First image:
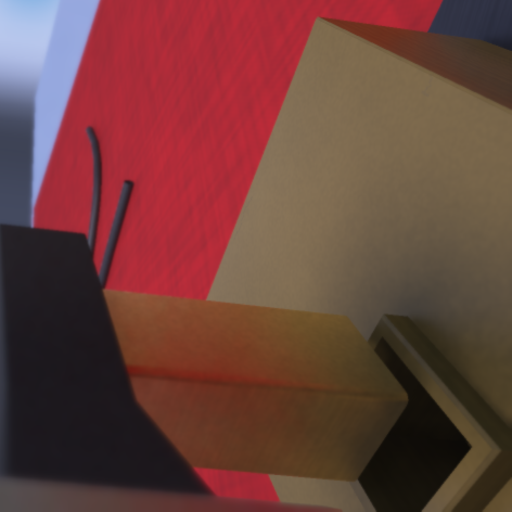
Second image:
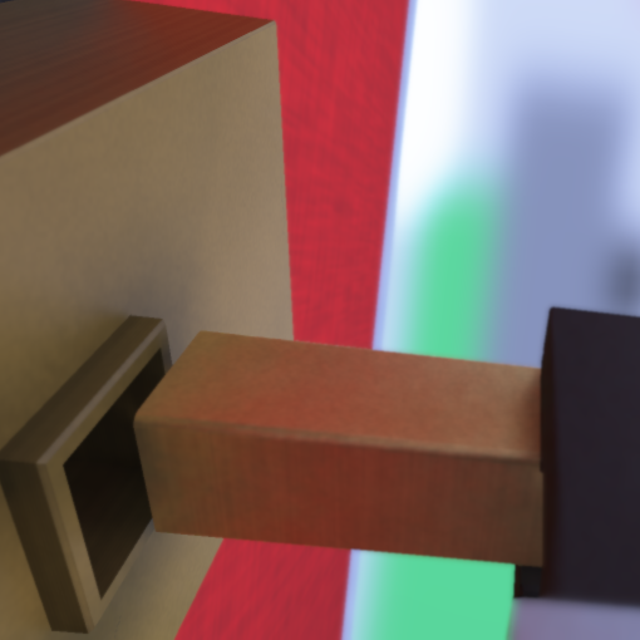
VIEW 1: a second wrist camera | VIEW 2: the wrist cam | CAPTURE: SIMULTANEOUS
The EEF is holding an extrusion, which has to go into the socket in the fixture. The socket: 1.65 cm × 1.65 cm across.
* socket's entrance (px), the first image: (388, 436)
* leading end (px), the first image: (348, 395)
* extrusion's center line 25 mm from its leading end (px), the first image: (155, 376)
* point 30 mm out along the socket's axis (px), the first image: (140, 412)
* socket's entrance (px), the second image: (132, 468)
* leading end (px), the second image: (180, 427)
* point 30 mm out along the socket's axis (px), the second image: (451, 499)
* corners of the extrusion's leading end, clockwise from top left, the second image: (203, 326), (217, 434), (156, 537), (131, 418)
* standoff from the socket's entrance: 0.18 cm
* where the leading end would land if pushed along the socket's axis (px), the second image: (162, 425)
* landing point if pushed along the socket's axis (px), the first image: (362, 397)
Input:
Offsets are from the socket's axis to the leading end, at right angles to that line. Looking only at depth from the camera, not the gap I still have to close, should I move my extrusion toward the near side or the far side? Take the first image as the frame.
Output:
Toward the near side.
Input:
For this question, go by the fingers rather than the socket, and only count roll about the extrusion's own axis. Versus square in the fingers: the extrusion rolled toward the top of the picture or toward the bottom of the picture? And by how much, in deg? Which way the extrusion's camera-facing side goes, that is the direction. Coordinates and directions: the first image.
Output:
0°
